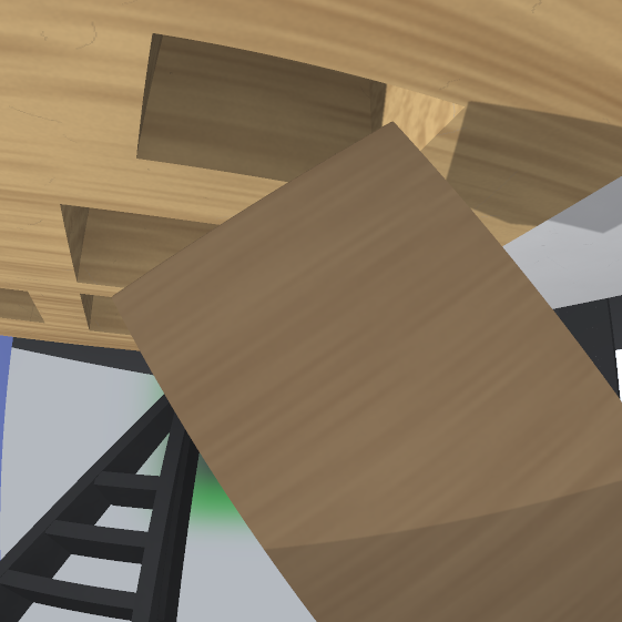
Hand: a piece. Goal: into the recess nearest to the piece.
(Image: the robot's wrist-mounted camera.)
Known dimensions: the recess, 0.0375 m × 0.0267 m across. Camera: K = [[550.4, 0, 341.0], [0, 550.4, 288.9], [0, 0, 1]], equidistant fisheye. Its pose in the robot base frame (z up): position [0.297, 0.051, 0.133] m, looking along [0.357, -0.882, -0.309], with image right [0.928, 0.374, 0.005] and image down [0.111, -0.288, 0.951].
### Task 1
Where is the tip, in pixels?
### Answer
[270, 248]

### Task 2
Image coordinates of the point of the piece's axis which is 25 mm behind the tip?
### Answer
[388, 413]

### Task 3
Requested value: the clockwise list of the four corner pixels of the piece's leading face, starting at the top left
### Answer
[110, 296], [392, 120], [380, 217], [179, 348]

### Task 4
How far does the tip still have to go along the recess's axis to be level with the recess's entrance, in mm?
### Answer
14.9 mm

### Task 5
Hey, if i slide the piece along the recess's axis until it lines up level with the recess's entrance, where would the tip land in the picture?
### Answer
[275, 147]

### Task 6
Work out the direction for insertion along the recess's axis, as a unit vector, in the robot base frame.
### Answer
[0.00, 0.00, -1.00]

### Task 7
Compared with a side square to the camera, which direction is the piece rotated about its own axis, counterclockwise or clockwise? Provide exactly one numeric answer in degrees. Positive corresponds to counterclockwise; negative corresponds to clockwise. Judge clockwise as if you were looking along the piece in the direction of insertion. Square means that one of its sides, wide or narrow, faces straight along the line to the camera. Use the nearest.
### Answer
-6

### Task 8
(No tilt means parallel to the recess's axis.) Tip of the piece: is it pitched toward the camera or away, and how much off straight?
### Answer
Away, 6°

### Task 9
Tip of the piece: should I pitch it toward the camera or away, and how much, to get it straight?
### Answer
Toward, 6°

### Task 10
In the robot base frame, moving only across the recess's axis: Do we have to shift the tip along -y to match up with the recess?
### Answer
no

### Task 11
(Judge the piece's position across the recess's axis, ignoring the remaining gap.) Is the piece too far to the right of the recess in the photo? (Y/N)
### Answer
N

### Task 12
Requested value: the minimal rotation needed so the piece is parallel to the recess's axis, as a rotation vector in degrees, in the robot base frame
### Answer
[14, -32, 0]

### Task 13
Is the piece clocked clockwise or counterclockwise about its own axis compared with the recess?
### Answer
counterclockwise

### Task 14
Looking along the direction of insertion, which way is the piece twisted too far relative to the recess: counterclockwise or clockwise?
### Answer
counterclockwise

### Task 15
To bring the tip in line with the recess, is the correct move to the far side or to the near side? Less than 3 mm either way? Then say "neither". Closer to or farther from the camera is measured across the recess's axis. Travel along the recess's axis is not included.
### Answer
near side

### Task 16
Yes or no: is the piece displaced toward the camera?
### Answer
No

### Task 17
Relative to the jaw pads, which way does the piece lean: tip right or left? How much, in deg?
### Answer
left, 35°

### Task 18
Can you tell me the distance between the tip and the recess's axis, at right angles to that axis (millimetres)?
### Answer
4.6 mm
